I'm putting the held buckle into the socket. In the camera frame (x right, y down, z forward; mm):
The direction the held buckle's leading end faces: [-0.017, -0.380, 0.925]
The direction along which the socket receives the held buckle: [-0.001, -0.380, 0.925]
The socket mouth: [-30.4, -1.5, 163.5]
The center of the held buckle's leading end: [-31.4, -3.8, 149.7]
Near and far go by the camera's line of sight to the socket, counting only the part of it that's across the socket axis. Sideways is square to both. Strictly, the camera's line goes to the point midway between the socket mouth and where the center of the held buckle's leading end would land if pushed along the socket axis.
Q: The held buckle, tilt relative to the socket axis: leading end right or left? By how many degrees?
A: Left, 1 deg
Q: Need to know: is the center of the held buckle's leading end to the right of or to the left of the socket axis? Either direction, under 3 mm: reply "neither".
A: Left
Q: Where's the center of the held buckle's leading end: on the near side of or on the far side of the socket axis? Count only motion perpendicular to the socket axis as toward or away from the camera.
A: Near side
